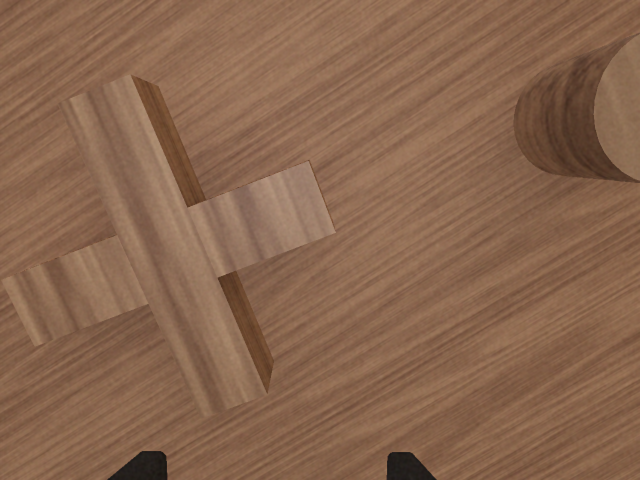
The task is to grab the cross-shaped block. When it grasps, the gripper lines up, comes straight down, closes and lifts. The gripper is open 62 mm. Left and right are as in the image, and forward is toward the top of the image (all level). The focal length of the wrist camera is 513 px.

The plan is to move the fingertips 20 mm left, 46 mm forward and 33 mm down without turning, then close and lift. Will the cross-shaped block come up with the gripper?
No

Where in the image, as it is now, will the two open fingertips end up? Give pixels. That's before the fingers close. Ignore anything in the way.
[128, 286] and [315, 288]
